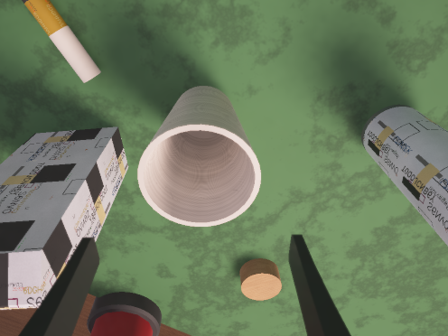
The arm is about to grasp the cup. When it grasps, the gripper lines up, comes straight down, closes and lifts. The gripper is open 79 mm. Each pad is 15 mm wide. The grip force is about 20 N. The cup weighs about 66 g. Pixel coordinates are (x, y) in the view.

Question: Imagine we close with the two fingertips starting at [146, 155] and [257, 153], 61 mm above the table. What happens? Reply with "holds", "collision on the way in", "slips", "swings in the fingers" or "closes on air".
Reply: holds
